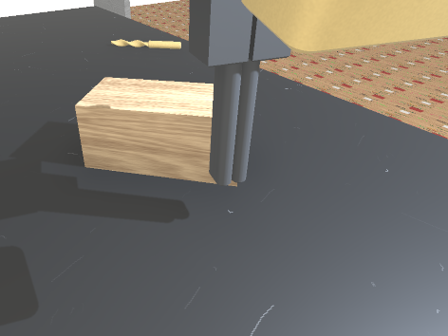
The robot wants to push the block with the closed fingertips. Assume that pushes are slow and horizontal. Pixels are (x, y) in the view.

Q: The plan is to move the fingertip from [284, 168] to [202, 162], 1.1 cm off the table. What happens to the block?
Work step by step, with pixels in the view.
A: In the view, it goes mostly left.
The center of mass is at [165, 126]. Projected to the push's height, it's at [165, 143].
The push's line passes below the center of mass.
Pushing left, below the center of mass, turns it clockwise.
Answer: It slides, and turns clockwise by about 15° (seen from above).
